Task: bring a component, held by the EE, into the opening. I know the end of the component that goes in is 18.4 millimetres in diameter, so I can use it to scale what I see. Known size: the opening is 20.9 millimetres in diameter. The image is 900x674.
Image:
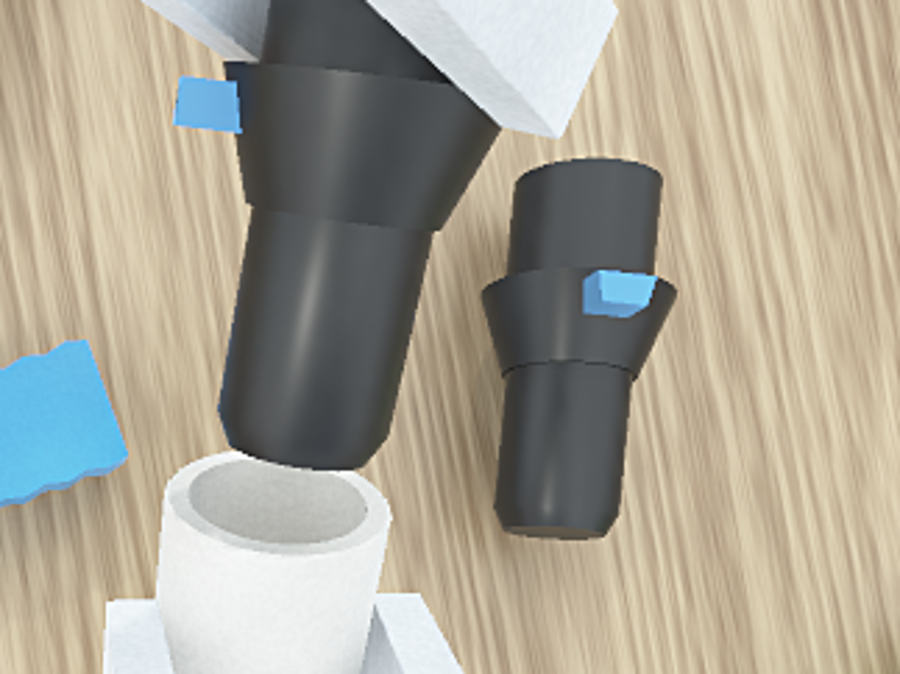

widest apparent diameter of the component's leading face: 140 px
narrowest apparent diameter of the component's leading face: 31 px
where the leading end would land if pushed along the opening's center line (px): (284, 534)

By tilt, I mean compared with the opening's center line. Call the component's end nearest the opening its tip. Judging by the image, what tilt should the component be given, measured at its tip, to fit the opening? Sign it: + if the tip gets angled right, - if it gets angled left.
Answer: 2.7°

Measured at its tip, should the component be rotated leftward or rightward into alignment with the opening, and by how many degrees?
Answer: Rightward, 2.7°

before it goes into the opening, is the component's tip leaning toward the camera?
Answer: yes

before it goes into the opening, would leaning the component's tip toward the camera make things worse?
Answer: yes
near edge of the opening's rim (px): (270, 542)
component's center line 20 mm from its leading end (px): (333, 261)
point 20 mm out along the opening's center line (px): (300, 337)
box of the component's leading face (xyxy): [227, 433, 366, 471]
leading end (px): (296, 451)
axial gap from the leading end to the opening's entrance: 0.0104 m
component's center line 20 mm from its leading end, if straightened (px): (323, 270)

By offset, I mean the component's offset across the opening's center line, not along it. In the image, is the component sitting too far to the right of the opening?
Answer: Yes

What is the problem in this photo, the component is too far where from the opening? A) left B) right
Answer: B

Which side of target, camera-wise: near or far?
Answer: Near.
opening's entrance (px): (277, 499)
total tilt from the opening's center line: 13.4°
